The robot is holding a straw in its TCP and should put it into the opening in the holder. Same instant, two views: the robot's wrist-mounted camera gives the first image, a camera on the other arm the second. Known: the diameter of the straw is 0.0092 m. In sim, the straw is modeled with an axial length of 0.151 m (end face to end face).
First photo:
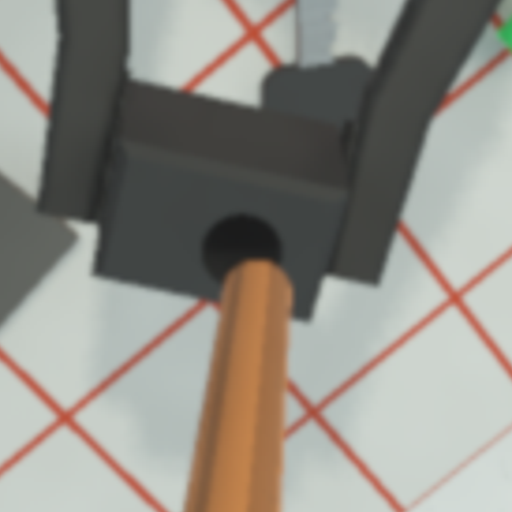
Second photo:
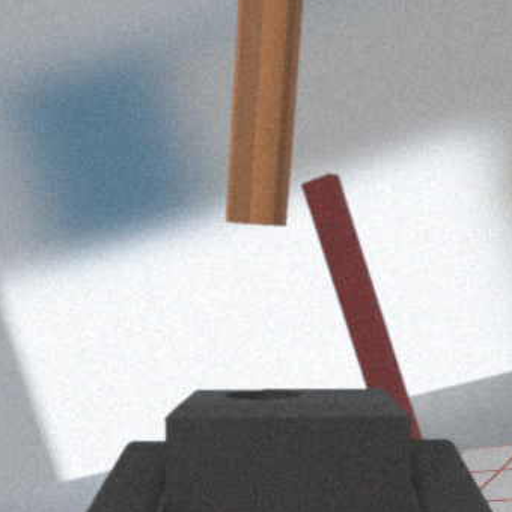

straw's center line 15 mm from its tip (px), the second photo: (262, 120)
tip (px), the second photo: (256, 223)
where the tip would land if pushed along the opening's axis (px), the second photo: (257, 398)
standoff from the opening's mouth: 26 mm

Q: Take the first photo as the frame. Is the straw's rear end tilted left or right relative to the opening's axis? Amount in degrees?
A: 2° left

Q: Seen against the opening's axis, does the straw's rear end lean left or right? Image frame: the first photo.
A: left
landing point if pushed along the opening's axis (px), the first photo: (253, 221)
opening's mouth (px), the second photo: (263, 394)
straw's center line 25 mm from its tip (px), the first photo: (251, 346)
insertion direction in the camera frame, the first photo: [0.00, -0.49, 0.87]

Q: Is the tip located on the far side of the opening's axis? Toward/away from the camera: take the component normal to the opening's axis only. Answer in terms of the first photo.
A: no

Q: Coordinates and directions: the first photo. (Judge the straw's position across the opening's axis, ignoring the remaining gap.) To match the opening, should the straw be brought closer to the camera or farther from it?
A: Farther
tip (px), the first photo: (257, 294)

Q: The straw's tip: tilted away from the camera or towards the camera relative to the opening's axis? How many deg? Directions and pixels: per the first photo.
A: 9° away

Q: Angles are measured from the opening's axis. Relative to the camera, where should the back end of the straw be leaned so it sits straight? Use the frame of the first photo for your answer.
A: Away from the camera
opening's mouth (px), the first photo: (241, 251)

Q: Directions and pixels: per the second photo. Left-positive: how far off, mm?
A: 1 mm

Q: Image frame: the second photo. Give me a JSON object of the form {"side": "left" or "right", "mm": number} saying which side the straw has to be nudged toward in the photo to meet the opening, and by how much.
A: {"side": "right", "mm": 1}
